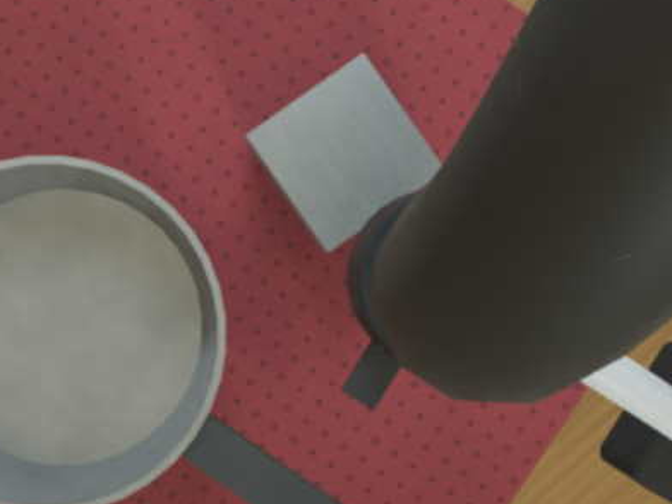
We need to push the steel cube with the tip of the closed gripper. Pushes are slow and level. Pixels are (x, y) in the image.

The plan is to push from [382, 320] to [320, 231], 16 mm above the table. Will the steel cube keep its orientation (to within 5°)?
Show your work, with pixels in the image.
In the image, it goes mostly up.
The center of mass is at [341, 156].
The push's line passes left of the center of mass.
Pushing up, left of the center of mass, turns it clockwise.
Answer: No.
